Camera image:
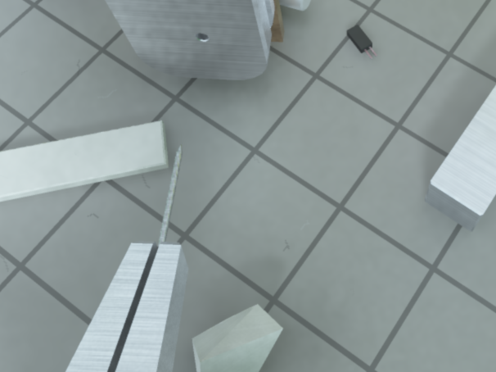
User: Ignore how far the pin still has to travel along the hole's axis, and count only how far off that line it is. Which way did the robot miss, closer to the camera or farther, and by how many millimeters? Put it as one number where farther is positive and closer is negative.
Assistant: -2.3 mm
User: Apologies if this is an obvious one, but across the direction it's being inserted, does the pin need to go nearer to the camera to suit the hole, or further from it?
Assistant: further
